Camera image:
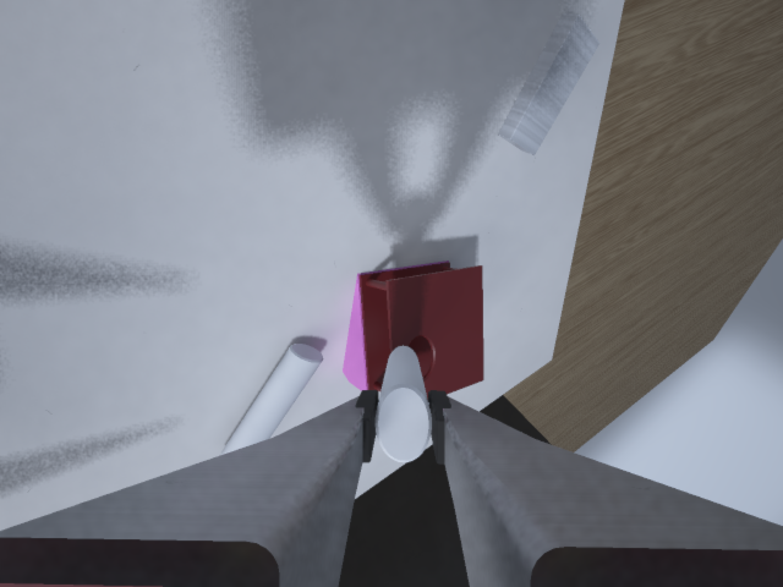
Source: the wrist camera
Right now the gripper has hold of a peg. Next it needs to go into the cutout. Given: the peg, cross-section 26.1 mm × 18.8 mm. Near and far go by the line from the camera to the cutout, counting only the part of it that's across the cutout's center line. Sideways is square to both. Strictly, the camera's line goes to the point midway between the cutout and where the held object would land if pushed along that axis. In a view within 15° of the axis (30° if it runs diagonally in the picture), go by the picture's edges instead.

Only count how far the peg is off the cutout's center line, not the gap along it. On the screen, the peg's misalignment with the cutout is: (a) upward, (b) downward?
(b) downward
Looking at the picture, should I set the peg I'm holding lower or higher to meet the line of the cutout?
higher
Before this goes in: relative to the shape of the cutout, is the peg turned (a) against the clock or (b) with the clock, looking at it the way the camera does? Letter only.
b
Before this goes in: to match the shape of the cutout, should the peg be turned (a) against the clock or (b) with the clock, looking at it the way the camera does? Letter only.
a
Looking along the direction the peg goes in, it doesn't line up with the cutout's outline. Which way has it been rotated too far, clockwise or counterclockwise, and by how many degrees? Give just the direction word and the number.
clockwise 7
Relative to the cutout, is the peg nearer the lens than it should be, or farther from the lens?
Nearer
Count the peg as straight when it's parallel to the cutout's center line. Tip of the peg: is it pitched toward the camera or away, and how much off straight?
Away, 34°
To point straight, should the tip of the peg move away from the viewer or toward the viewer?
toward
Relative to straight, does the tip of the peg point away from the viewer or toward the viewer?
away
